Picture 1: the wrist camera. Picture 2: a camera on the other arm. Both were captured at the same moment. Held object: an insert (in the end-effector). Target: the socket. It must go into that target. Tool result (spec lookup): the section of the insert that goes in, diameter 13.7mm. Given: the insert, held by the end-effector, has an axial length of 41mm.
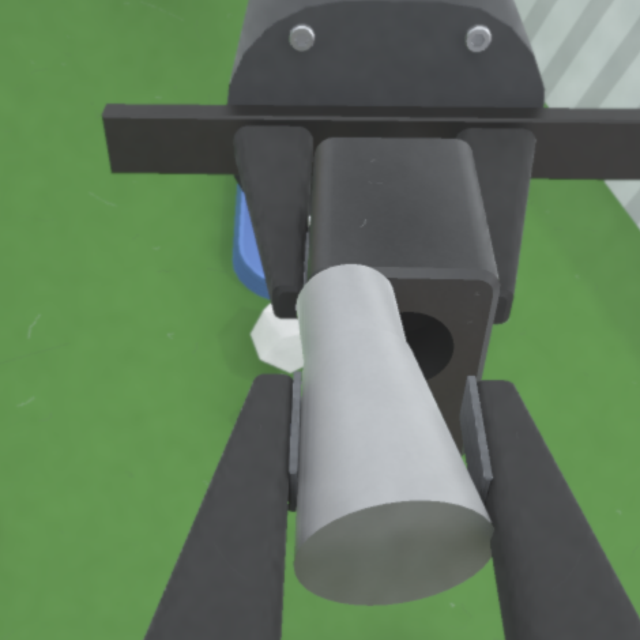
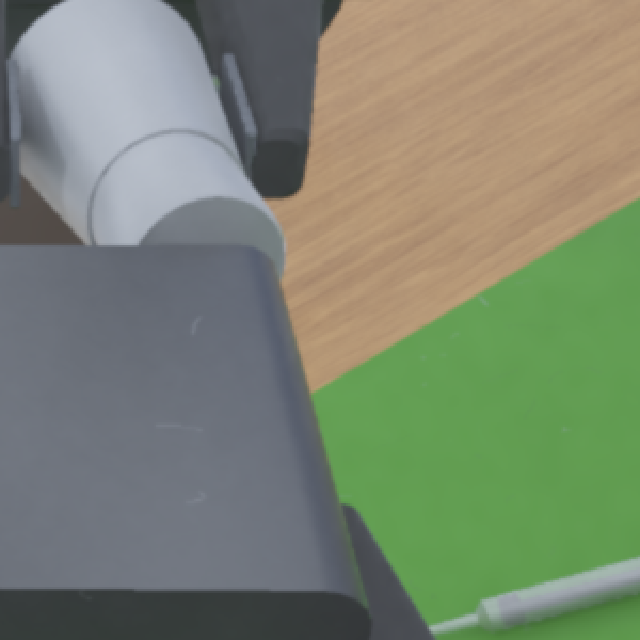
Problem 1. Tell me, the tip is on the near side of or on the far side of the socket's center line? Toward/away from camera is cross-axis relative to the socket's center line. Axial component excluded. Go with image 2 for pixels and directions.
Near side
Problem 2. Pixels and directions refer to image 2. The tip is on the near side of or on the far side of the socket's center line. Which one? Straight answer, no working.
Near side
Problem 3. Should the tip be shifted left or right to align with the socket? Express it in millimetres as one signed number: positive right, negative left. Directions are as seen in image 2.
-11.1
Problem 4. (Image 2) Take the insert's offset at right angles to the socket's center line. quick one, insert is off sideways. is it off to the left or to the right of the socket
to the right
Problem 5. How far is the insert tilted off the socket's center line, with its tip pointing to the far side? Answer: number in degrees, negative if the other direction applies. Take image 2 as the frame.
-4.6
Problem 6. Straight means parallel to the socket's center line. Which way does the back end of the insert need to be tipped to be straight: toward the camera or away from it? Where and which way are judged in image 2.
The back end needs to be tipped toward the camera.
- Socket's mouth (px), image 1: (405, 349)
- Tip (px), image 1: (344, 300)
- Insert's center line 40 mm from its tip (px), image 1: (393, 548)
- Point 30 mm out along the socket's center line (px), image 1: (417, 506)
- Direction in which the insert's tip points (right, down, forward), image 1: [-0.08, -0.78, 0.62]
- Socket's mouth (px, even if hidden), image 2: (83, 380)
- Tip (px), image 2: (205, 273)
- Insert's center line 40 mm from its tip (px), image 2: (105, 105)
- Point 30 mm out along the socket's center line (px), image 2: (70, 203)
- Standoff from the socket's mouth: 1.3 mm
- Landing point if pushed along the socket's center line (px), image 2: (207, 282)
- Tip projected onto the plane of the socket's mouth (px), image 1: (344, 294)
